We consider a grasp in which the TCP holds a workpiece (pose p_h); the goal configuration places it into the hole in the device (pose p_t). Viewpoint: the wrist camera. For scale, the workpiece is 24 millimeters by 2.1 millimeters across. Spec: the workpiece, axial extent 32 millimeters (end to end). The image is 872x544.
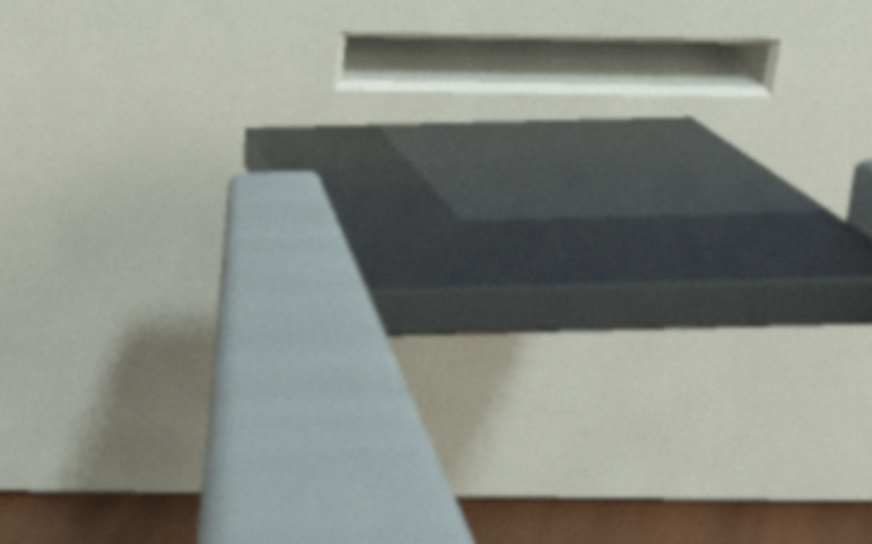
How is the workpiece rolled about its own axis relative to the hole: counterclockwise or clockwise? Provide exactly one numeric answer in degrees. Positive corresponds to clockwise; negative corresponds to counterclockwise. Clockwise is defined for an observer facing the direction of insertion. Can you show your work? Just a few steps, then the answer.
Across its leading end, its midline runs from [465, 159] to [466, 121]
Matched to the hole, that would run from [464, 159] to [467, 121]
So it's rolled about 2° counterclockwise
Final answer: -2

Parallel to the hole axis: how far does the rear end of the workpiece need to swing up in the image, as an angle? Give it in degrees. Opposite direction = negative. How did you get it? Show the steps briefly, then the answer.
Leading end at [466, 140]
30 mm back along its center line: [624, 294]
If it were straight, that would be at [614, 395]
The difference has a component of 98.0 px up in the image
At about 21.25 px/mm, that's 98.0 / 21.25 = 4.6 mm
Its rear end leans asin(4.6 / 30) = 9° that way, so its leading end points down in the image
Final answer: -9

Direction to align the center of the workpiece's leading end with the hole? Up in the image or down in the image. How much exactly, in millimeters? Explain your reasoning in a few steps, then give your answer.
Leading end at [466, 140], hole at [557, 64]
Gap along the axis ≈ 10.4 mm
Pushed straight in, it lands at [427, 73]
Its miss has a component of 9.2 px down in the image
Scale that way ≈ 16.47 px/mm
Offset = 9.2 / 16.47 = 0.6 mm
Final answer: up, 0.6 mm

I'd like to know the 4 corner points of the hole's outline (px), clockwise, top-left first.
[346, 38], [772, 45], [765, 89], [342, 83]

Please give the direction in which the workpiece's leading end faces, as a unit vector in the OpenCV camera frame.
[-0.01, -0.27, 0.96]
